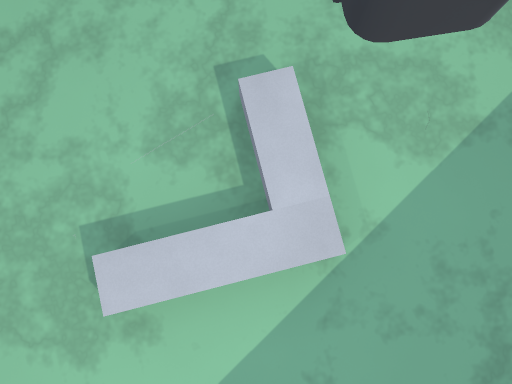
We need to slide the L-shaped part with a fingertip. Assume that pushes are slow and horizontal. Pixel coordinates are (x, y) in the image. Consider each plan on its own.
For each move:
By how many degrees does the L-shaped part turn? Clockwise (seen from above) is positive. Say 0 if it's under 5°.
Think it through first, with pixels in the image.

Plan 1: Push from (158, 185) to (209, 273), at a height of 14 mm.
Center of mass: (244, 212)
Looking along the push, its line passes 29 mm right of the center of mass.
Pushing on the right turns it counterclockwise.
Answer: -35

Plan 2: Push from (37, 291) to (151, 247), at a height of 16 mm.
Center of mass: (244, 212)
The line of the push goes through the center of mass.
That leaves almost no lever to turn it.
Answer: 0
